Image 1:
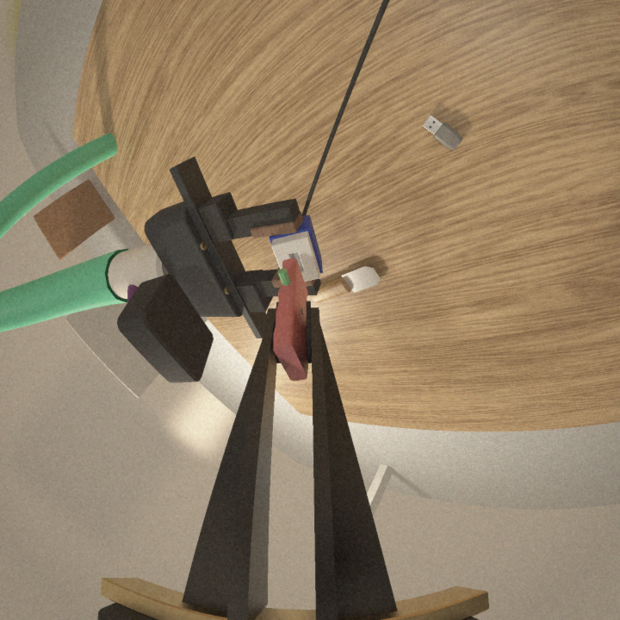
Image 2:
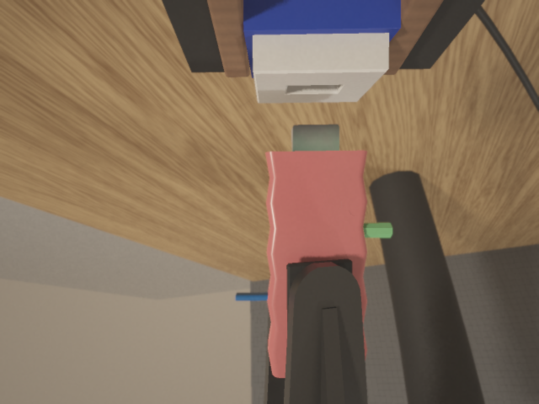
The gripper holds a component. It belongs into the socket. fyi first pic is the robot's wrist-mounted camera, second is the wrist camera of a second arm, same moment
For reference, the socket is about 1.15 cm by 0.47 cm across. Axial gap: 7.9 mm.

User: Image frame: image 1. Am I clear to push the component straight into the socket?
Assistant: Yes. It's lined up and straight, so push it straight in.
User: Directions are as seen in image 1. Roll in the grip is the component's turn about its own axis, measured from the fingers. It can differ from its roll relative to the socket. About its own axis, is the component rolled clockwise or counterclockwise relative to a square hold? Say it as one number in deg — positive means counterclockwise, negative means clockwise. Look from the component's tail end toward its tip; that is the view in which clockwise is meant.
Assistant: +13
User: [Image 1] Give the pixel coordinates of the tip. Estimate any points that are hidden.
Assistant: (295, 271)
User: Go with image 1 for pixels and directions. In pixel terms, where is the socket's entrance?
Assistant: (296, 262)
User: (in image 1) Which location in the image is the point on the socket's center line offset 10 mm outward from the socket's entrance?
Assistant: (295, 274)
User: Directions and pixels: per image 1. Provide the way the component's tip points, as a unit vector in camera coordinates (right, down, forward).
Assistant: [-0.01, -0.67, 0.74]
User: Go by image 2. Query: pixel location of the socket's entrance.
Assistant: (313, 89)
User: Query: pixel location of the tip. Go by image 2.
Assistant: (314, 126)
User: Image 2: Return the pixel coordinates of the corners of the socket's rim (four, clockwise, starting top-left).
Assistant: (287, 86), (342, 85), (336, 93), (286, 93)
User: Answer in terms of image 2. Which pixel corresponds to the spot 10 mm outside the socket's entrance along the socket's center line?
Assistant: (313, 135)
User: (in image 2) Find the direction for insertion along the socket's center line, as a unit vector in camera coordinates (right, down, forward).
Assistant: [-0.01, -1.00, -0.04]
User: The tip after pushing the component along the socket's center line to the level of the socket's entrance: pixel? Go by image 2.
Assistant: (314, 89)
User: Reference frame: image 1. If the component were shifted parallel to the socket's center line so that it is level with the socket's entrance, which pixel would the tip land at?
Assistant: (296, 262)
